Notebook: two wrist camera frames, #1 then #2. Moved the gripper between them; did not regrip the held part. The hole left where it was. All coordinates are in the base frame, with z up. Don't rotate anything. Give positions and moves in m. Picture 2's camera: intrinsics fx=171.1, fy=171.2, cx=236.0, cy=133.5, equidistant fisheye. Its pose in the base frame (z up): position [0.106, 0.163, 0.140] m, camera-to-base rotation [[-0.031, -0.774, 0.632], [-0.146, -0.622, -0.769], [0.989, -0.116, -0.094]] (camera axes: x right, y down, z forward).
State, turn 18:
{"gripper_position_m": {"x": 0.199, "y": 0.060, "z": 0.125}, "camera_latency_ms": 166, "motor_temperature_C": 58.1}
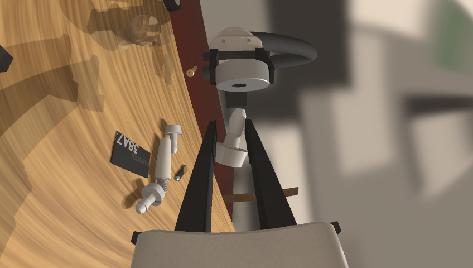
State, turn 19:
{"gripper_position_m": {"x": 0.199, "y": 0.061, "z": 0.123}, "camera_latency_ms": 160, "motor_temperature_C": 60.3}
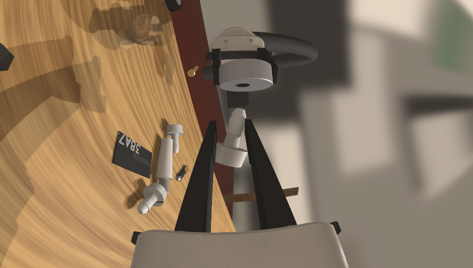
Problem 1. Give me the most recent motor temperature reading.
60.3 C
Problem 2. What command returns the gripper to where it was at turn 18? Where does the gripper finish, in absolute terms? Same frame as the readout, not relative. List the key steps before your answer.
Now at {"x": 0.199, "y": 0.061, "z": 0.123}
Move by {"x": 0.000, "y": -0.001, "z": 0.002}
x: 0.199 + 0.000 = 0.199
y: 0.061 - 0.001 = 0.060
z: 0.123 + 0.002 = 0.125
So: {"x": 0.199, "y": 0.060, "z": 0.125}
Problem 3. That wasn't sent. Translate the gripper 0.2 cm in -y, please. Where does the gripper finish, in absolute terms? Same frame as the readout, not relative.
{"x": 0.199, "y": 0.059, "z": 0.123}
